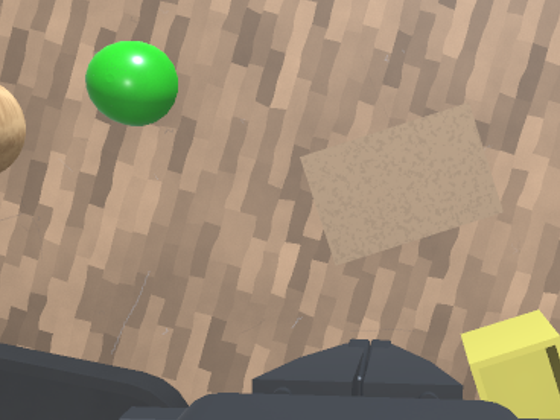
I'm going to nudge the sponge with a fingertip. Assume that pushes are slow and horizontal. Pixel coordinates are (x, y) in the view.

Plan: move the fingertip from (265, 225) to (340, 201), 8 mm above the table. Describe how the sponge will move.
It slides along with almost no turn.
